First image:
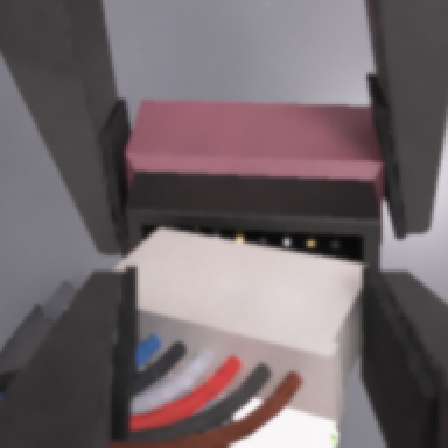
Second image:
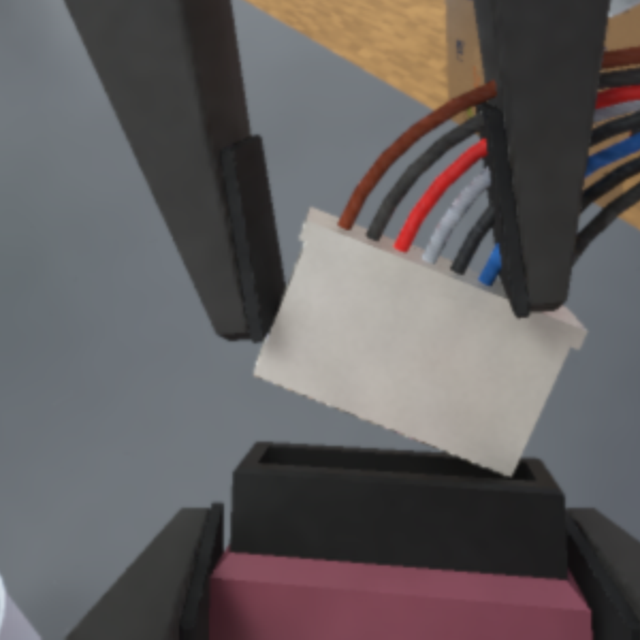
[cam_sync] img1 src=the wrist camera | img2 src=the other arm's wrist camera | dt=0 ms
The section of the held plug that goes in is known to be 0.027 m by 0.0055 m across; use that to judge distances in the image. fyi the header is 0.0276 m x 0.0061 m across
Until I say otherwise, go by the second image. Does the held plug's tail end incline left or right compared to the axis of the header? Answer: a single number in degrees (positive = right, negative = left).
22
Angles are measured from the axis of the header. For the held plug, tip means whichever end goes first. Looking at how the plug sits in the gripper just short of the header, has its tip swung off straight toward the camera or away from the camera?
Its tip has swung 15° away from the camera.
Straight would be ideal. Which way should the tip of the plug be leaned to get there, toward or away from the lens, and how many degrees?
Toward the lens, 15°
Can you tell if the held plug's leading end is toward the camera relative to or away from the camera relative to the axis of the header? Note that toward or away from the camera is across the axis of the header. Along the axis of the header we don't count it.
Toward
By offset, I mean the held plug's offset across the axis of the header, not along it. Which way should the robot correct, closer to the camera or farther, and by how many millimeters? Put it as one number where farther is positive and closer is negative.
+2.4 mm
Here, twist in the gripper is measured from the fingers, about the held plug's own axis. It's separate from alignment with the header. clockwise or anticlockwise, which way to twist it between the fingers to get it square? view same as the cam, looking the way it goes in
clockwise
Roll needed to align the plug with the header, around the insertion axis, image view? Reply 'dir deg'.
cw 8
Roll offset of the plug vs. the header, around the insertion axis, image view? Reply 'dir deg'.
ccw 8
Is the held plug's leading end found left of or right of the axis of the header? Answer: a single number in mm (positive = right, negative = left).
-1.5
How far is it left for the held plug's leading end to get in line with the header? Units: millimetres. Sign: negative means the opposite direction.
-1.5
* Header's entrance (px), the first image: (250, 249)
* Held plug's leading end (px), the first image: (261, 267)
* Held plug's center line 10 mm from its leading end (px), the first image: (223, 314)
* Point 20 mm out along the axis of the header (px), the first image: (244, 400)
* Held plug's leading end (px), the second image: (379, 413)
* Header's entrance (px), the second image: (394, 462)
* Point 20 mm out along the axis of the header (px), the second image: (394, 265)
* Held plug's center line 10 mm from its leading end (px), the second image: (417, 325)
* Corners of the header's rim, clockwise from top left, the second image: (268, 446), (526, 462), (537, 481), (257, 463)
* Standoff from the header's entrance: 5.3 mm
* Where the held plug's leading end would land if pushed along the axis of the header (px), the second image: (379, 469)
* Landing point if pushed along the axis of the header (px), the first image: (261, 234)
